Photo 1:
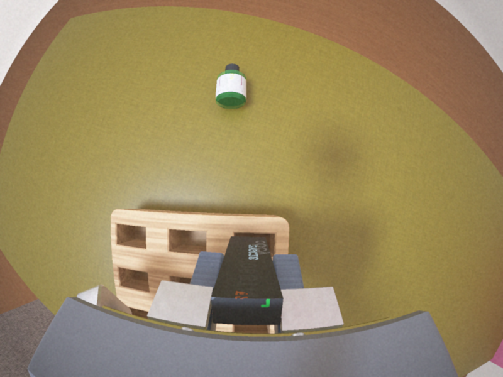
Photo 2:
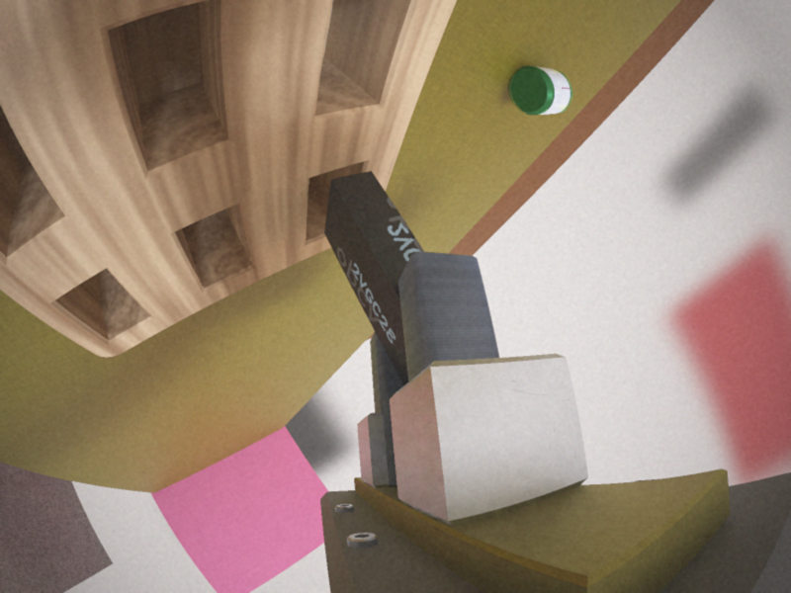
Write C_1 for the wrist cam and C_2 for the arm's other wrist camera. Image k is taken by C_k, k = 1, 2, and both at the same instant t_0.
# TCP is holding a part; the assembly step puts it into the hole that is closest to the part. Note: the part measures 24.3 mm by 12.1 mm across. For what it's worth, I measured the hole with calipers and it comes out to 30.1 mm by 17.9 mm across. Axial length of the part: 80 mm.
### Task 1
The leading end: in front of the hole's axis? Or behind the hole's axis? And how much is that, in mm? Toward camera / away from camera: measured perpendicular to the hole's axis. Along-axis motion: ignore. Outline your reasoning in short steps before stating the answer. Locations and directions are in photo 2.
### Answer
Leading end at (345,203), hole at (333,205)
Gap along the axis ≈ 4.3 mm
Pushed straight in, it lands at (338,194)
Its miss has a component of 6.0 px toward the viewer
Scale that way ≈ 1.74 px/mm
Offset = 6.0 / 1.74 = 3.4 mm
Answer: 3.4 mm in front
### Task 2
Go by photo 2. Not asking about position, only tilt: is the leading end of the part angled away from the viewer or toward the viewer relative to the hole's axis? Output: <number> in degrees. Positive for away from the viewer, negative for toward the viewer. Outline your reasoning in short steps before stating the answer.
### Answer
Leading end at (345,203)
30 mm back along its center line: (392,286)
If it were straight, that would be at (403,281)
The difference has a component of 1.7 px toward the viewer
At about 0.97 px/mm, that's 1.7 / 0.97 = 1.8 mm
Its tail end leans asin(1.8 / 30) = 3° that way, so its leading end points away from the viewer
Answer: 3
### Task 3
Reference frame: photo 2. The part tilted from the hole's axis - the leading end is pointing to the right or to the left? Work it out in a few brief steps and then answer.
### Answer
Leading end at (345,203)
30 mm back along its center line: (392,286)
If it were straight, that would be at (403,281)
The difference has a component of 11.2 px to the left
At about 3.77 px/mm, that's 11.2 / 3.77 = 3.0 mm
Its tail end leans asin(3.0 / 30) = 6° that way, so its leading end points to the right
Answer: Right
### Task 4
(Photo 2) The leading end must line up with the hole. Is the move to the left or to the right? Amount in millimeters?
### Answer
3.3 mm left
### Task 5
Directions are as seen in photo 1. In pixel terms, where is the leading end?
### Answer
(247,244)
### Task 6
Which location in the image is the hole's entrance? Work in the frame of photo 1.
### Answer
(254,245)
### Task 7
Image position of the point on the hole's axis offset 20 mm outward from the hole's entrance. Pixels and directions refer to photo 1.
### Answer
(255,251)
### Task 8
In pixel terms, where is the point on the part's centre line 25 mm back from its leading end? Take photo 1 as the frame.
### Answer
(247,257)
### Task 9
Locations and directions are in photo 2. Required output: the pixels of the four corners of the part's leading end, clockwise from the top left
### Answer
(331,178), (371,170), (357,223), (324,233)
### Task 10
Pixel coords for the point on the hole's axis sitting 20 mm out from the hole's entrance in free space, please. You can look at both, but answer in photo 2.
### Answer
(367,252)
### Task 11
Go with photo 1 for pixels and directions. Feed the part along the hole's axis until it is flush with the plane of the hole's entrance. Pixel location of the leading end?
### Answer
(247,243)
